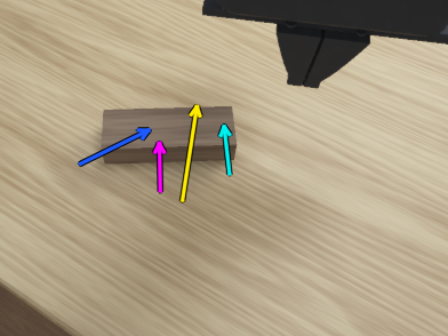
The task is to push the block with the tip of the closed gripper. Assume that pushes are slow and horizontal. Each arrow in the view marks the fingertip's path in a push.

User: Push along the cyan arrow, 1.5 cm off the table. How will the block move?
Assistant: It slides, and turns counterclockwise by about 25° (seen from above).
